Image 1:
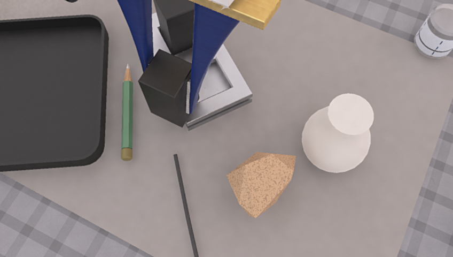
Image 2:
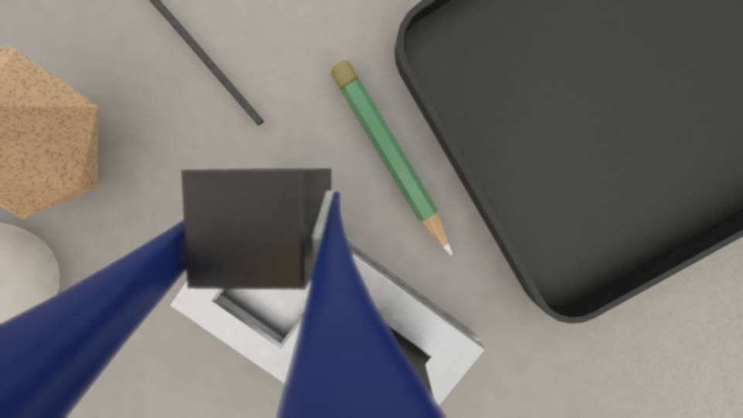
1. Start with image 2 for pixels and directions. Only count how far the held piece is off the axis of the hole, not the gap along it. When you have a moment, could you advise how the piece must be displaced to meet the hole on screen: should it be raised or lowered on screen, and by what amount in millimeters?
Lowered, 33.5 mm

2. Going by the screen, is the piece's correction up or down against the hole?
The correction is down on the screen.

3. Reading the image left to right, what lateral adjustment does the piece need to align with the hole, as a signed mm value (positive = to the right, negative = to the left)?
-10.4 mm
